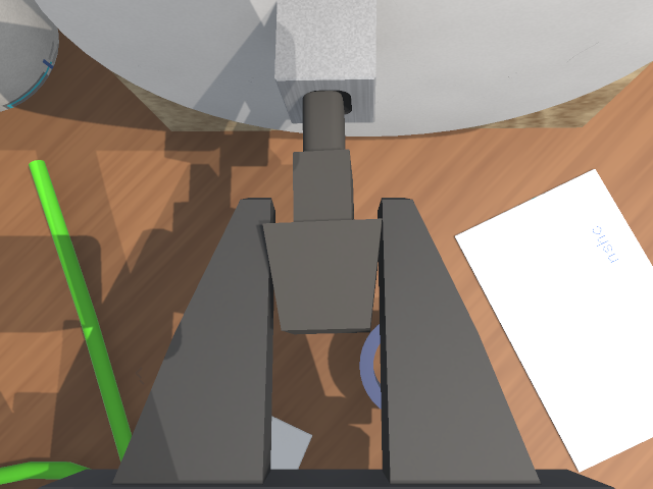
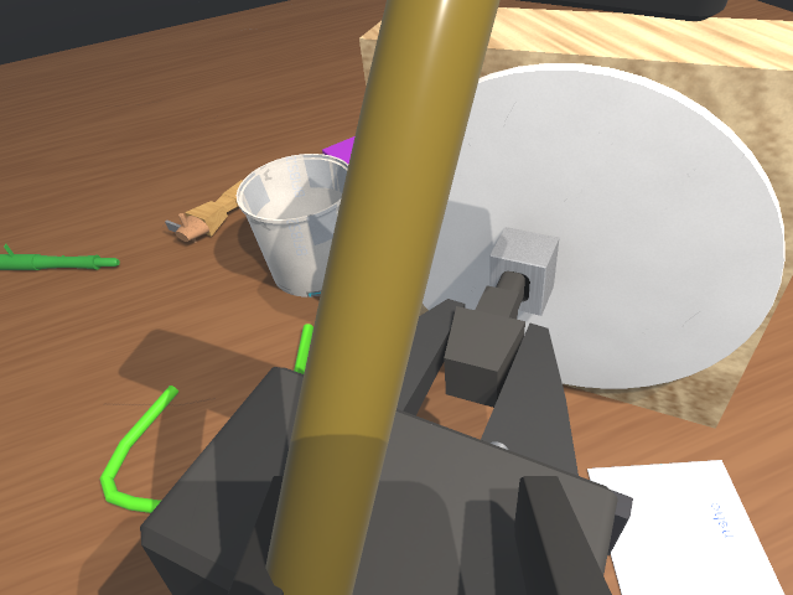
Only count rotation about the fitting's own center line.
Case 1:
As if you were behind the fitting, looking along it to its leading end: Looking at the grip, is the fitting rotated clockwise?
no
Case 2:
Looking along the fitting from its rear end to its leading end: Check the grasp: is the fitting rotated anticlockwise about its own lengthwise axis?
yes
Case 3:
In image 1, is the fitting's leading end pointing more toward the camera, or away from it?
away
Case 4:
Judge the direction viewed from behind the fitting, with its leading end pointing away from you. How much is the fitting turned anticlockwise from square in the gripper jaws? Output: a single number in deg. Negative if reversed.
5
